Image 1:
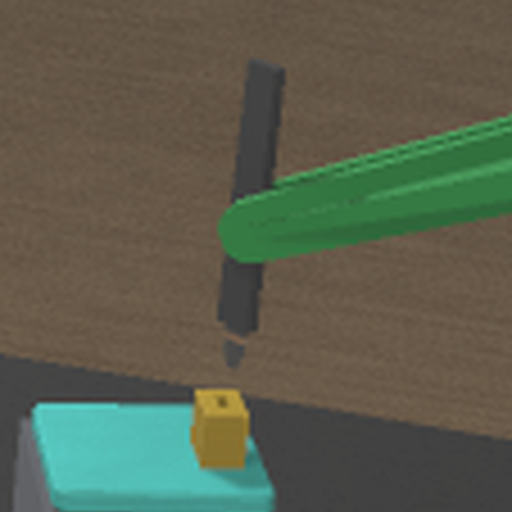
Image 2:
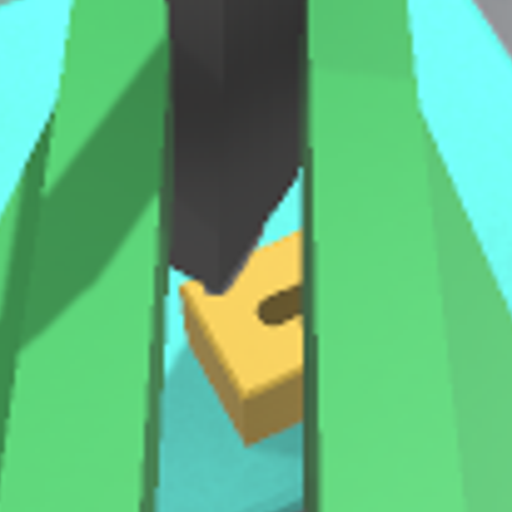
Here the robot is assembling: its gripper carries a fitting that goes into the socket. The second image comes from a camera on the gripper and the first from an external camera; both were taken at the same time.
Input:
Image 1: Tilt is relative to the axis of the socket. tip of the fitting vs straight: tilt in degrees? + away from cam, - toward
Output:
-2.2°

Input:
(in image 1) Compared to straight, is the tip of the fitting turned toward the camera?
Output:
Yes

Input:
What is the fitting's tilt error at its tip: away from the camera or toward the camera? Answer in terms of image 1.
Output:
The tip is off by 2.2° toward the camera.

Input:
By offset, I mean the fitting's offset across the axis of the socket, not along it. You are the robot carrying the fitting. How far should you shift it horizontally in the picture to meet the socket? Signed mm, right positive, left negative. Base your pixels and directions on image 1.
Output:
-1 mm

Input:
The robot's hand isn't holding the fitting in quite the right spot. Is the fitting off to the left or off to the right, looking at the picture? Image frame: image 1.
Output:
It's off to the right.

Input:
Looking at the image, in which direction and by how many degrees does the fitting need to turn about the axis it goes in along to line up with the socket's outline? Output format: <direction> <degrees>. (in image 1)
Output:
clockwise 31.8

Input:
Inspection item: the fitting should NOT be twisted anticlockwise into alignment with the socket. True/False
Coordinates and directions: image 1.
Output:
True

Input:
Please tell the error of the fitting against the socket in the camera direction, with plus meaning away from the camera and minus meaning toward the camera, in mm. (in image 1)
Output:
-5 mm

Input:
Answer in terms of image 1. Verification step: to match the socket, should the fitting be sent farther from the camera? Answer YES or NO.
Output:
YES

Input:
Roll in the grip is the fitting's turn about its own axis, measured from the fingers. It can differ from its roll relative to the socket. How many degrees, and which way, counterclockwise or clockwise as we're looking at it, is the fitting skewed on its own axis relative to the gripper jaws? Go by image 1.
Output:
30.4 degrees clockwise
